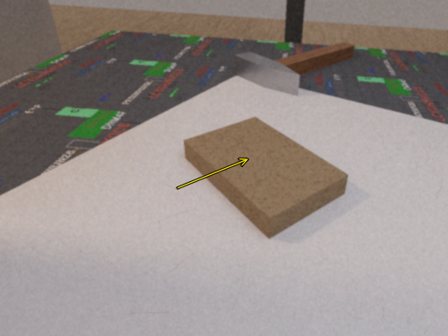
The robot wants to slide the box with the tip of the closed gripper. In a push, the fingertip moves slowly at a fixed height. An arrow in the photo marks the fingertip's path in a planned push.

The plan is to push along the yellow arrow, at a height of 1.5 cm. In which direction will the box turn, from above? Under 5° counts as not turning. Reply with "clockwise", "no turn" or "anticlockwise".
clockwise

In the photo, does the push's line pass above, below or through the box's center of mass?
Above it

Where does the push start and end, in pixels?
From (177, 187) to (247, 159)
